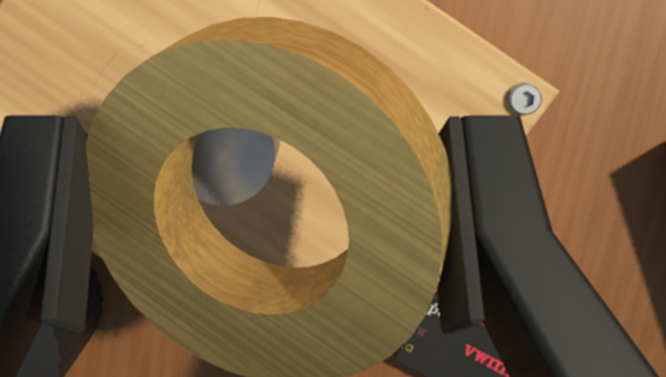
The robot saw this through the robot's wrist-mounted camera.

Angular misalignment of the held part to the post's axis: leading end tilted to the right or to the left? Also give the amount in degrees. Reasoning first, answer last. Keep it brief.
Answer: Leading end at [276, 185]
10 mm back along its center line: [251, 217]
If it were straight, that would be at [271, 204]
The difference has a component of 20.4 px to the left
At about 7.46 px/mm, that's 20.4 / 7.46 = 2.7 mm
Its tail end leans asin(2.7 / 10) = 16° that way, so its leading end points to the right
Answer: right, 16 deg
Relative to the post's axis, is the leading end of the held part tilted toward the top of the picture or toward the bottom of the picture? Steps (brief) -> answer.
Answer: Leading end at [276, 185]
10 mm back along its center line: [251, 217]
If it were straight, that would be at [271, 204]
The difference has a component of 15.5 px toward the bottom of the picture
At about 7.26 px/mm, that's 15.5 / 7.26 = 2.1 mm
Its tail end leans asin(2.1 / 10) = 12° that way, so its leading end points toward the top of the picture
Answer: up
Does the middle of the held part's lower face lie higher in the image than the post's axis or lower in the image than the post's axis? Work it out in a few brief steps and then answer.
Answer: Leading end at [276, 185], post at [221, 153]
Gap along the axis ≈ 10.9 mm
Pushed straight on, it lands at [281, 168]
Its miss has a component of 13.7 px toward the bottom of the picture
Scale that way ≈ 6.06 px/mm
Offset = 13.7 / 6.06 = 2.3 mm
Answer: lower
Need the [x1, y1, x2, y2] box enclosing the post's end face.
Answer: [168, 100, 274, 205]
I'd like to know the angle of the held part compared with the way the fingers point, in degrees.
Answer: 50 deg
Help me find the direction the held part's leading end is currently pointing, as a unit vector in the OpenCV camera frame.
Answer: [0.35, -0.33, 0.88]
